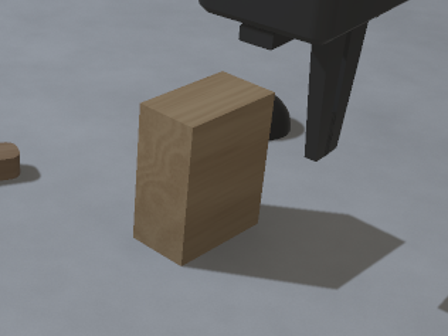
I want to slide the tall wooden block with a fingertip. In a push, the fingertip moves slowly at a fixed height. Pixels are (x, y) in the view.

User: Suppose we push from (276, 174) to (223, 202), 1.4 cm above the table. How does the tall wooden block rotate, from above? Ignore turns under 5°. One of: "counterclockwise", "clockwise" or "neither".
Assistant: clockwise
